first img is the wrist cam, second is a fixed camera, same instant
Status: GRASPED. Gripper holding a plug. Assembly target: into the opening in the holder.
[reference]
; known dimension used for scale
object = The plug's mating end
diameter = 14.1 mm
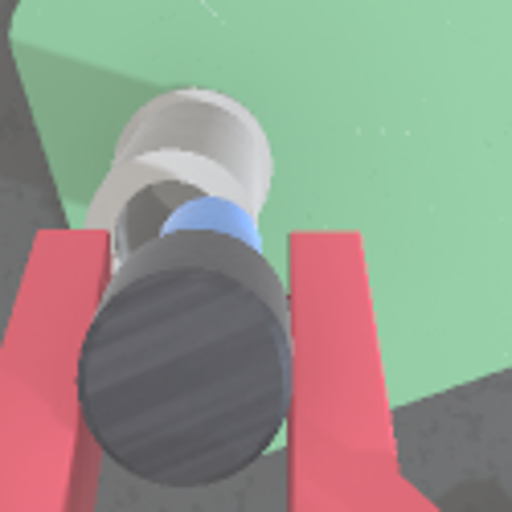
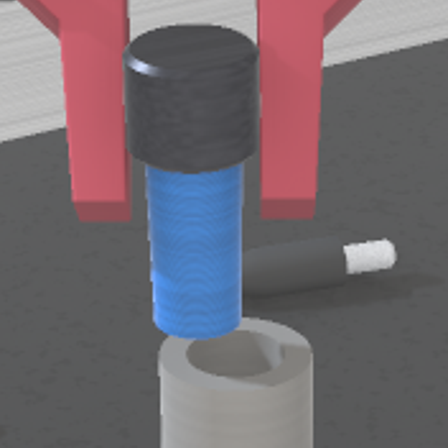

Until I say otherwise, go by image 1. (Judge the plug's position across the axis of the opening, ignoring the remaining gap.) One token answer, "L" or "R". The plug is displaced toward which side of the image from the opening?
R

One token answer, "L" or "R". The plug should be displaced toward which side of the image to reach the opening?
L

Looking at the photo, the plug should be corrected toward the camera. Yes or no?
No

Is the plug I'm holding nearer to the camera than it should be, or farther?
It's nearer than it should be.
